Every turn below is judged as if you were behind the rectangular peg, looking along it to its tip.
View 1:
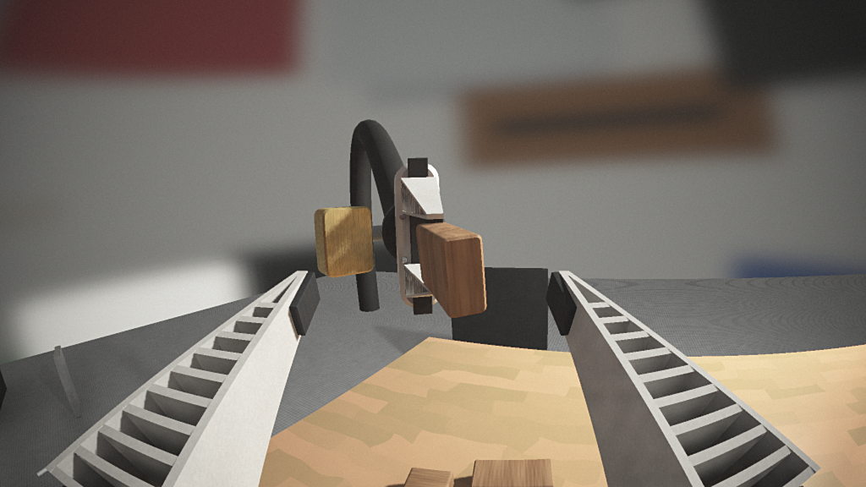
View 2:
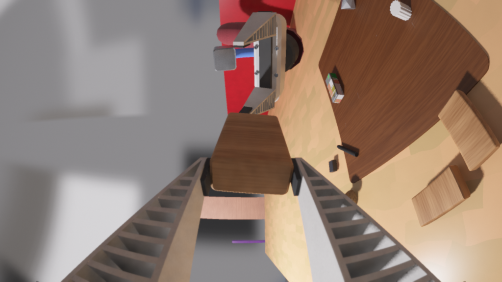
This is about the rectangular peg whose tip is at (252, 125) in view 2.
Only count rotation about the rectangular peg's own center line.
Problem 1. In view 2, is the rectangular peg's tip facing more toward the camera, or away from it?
away
